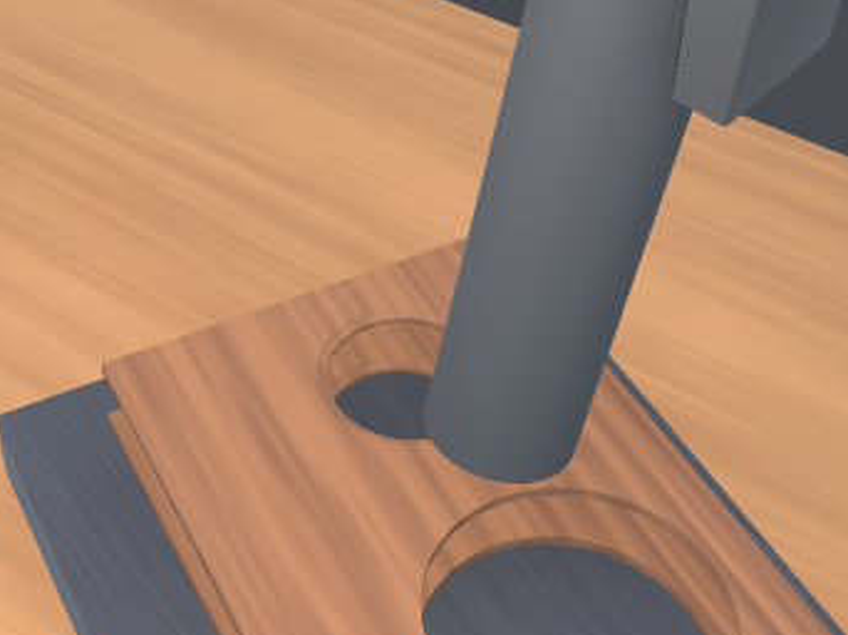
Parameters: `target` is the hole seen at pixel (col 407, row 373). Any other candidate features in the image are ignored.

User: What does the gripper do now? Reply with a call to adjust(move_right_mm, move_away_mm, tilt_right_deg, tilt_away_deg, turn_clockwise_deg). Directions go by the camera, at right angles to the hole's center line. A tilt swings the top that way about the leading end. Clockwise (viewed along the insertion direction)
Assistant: adjust(-17.2, 13.0, -6, -8, 0)
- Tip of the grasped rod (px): (499, 427)
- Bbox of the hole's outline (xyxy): [327, 314, 487, 435]
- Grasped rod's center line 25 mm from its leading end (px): (532, 318)
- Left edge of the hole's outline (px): (327, 362)
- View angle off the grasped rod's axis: 48°
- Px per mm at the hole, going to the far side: 4.1
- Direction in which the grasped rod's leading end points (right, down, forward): [-0.09, 0.77, 0.63]
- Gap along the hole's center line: 3.7 mm
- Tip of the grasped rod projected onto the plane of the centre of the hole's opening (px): (497, 441)
